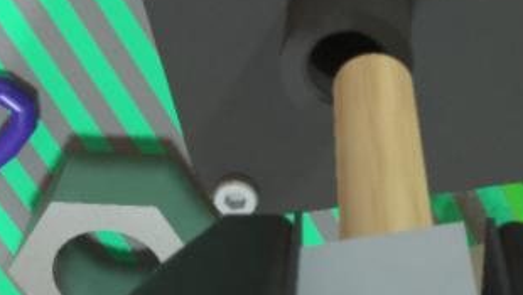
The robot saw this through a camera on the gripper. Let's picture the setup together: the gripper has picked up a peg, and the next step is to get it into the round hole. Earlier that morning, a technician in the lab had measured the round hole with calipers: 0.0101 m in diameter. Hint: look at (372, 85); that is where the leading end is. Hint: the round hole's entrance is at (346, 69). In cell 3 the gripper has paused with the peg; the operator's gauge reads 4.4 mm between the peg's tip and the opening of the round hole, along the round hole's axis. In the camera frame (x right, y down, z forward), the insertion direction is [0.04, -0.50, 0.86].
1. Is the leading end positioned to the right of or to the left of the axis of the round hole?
right

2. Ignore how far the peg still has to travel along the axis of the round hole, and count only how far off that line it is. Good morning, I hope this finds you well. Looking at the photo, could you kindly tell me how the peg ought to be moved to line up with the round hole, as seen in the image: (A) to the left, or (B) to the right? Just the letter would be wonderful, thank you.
A

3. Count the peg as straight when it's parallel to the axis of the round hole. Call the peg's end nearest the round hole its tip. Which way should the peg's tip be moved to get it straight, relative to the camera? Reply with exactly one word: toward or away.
away

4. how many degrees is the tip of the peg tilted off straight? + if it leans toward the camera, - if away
+2.8°

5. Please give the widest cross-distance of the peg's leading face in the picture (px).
69

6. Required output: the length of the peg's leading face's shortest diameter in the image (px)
57

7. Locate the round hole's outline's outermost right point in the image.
(387, 69)

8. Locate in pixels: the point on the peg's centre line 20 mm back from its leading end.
(381, 185)

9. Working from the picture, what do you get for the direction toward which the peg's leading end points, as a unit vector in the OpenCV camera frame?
[0.00, -0.54, 0.84]

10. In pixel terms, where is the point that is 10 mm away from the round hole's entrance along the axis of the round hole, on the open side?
(345, 110)

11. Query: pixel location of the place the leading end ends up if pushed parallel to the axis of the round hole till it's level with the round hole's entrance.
(372, 67)
